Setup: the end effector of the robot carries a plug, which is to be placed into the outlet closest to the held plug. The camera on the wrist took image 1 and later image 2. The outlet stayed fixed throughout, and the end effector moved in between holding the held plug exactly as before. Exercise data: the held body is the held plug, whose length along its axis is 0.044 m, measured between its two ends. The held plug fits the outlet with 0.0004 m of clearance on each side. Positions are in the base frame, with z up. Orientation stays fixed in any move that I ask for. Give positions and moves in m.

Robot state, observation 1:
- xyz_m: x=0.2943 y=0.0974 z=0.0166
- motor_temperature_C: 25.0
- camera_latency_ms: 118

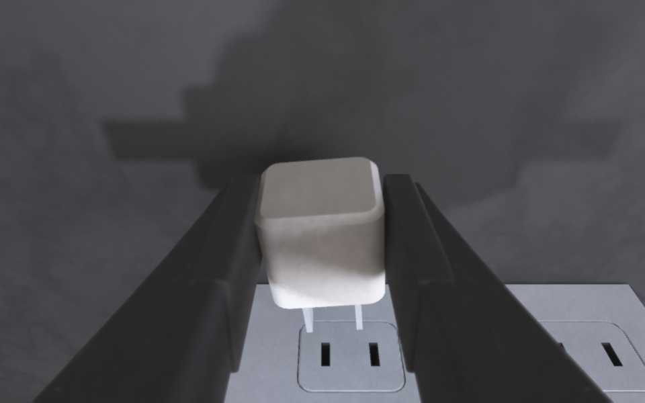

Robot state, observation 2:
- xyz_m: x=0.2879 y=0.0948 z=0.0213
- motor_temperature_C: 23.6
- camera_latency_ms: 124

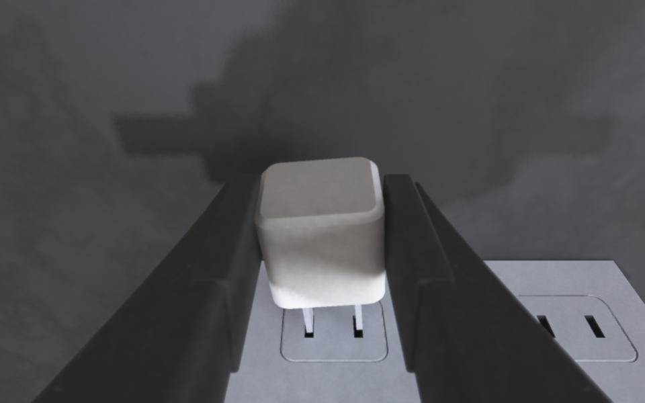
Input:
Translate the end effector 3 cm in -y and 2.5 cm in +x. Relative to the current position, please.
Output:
x=0.0250 y=-0.0300 z=0.0000
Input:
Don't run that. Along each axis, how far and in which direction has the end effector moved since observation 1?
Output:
x=-0.0064 y=-0.0026 z=0.0047
